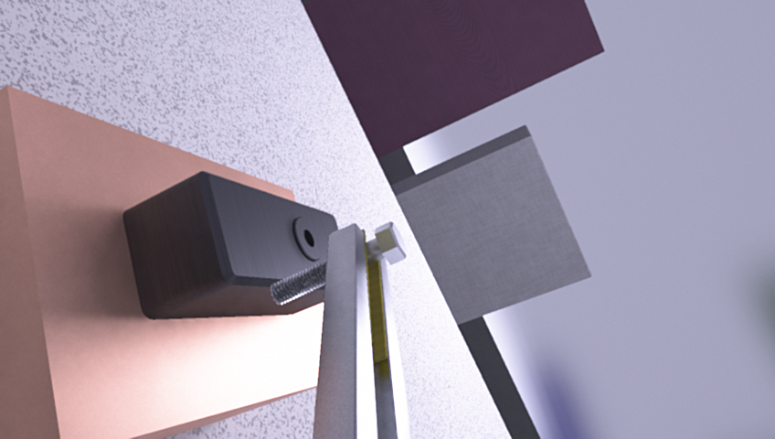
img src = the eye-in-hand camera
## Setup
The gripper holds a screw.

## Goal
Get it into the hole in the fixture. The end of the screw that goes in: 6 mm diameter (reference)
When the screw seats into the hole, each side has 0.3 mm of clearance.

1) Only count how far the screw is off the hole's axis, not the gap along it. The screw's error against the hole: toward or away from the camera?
Toward

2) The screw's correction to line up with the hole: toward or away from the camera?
Away

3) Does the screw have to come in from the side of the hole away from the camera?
No

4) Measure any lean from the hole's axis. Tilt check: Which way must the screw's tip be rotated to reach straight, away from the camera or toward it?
The tip must be rotated 6.6° away from the camera.

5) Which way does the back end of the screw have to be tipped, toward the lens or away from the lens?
Toward the lens

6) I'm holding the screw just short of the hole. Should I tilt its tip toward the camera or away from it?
Away from the camera.

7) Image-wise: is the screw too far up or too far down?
Too far down

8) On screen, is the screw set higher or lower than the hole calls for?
lower

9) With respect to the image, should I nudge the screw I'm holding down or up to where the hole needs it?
up
